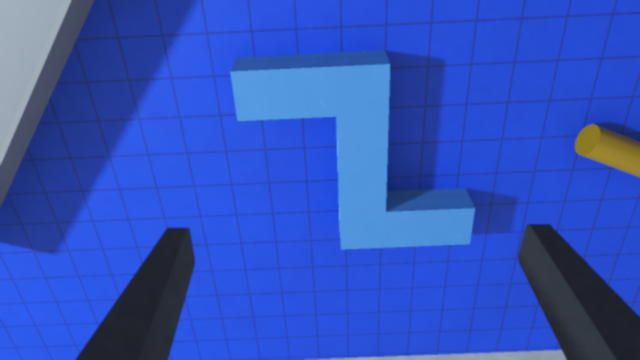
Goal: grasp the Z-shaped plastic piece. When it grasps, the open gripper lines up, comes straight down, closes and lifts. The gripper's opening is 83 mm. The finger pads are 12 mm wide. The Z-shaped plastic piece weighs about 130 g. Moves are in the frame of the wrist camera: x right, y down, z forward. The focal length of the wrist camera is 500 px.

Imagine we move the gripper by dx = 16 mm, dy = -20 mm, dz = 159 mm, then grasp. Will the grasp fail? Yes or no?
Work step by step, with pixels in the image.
Open fingertips: (291, 172) and (436, 171)
Their height above the table: 28 mm
Way in: clear.
Between the pads: nothing. They close 5 mm short of it.
Answer: Yes

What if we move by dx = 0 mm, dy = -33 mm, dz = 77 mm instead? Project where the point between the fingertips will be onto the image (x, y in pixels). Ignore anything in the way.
(343, 137)

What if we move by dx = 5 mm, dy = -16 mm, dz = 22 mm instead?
(367, 178)

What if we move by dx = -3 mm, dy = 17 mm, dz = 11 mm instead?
(343, 297)
